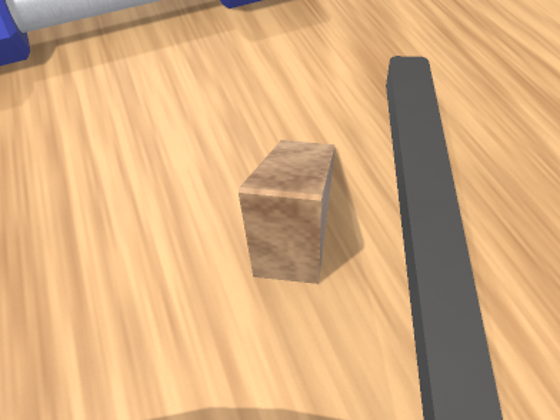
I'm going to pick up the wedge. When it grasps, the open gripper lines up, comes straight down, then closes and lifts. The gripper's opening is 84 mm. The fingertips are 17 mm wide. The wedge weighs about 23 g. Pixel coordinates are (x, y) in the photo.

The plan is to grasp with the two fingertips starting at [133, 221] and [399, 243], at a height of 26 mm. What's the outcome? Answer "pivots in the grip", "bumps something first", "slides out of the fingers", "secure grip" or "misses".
secure grip
